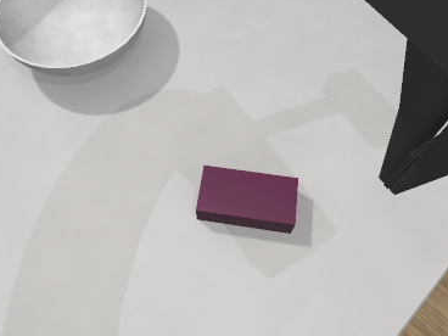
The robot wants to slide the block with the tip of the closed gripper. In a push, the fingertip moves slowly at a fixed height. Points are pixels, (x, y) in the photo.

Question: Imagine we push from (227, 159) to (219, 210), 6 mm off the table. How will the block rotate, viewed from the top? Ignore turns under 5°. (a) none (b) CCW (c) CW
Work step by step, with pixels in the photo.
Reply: In the photo, it goes mostly down.
The center of mass is at (246, 199).
The push's line passes left of the center of mass.
Pushing down, left of the center of mass, turns it counterclockwise.
Answer: b
